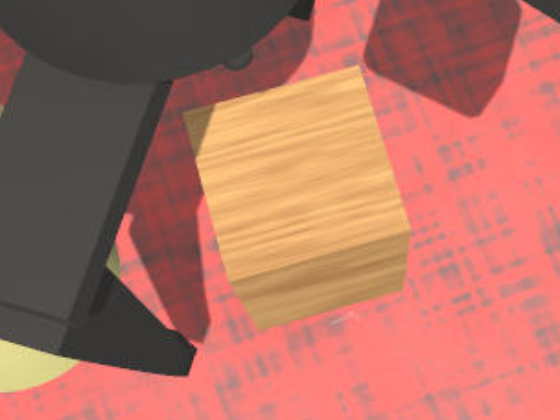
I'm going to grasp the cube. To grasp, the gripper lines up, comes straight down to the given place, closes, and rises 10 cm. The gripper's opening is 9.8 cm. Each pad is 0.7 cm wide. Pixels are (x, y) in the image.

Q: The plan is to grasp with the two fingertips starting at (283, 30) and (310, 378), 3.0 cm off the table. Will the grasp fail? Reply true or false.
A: false
